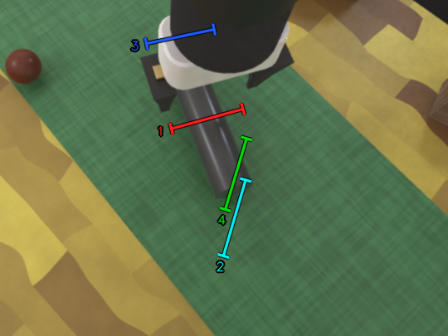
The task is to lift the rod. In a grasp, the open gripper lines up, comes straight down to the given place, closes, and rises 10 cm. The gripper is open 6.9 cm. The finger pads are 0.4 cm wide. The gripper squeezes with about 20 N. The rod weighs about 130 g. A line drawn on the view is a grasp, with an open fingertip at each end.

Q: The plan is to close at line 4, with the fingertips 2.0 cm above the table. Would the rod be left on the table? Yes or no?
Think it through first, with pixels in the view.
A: Open fingertips: (225, 209) and (246, 138)
Way in: clear.
The fingers overlap it by 1.5 cm from their tips.
They meet a corner or a slope.
That's too steep for friction to hold.
Answer: Yes
